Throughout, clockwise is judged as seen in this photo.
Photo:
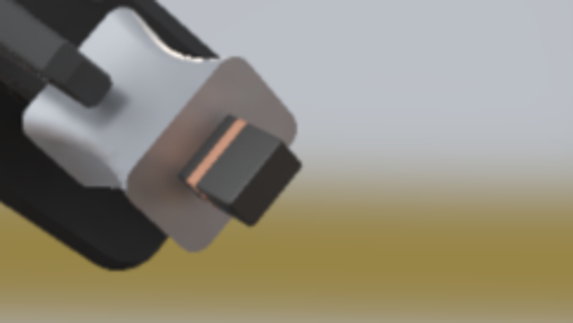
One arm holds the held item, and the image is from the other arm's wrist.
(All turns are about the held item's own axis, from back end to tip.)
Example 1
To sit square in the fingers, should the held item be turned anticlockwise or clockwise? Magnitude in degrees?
Anticlockwise, 5 degrees
